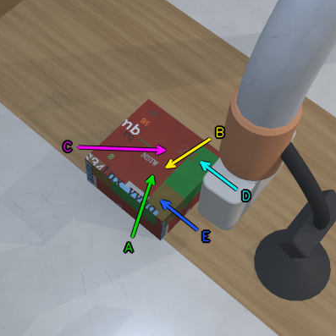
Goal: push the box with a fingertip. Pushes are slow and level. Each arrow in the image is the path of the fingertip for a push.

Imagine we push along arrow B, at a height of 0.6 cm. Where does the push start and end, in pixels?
From [209, 139] to [167, 167]

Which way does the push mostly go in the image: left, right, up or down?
left

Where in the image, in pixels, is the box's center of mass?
[154, 168]

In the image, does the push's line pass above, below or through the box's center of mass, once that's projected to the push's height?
Through it

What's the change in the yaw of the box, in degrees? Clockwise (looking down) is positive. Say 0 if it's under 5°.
0
